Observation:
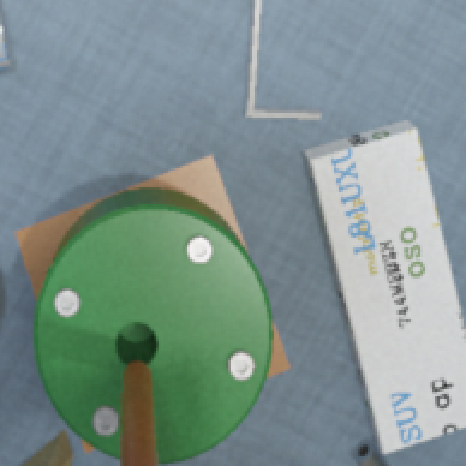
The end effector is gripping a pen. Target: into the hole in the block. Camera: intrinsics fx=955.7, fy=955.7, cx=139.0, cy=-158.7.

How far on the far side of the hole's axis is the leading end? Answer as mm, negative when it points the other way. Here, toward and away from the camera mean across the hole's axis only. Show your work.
Leading end at (136, 361), hole at (136, 345)
Gap along the axis ≈ 1.2 mm
Pushed straight in, it lands at (136, 359)
Its miss has a component of 14.8 px away from the camera
Scale that way ≈ 4.2 px/mm
Offset = 14.8 / 4.2 = 3.5 mm
Final answer: 3.5
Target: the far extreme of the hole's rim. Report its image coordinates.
(136, 367)
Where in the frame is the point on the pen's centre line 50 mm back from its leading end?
(138, 436)
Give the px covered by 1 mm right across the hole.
3.8
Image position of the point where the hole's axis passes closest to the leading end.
(136, 346)
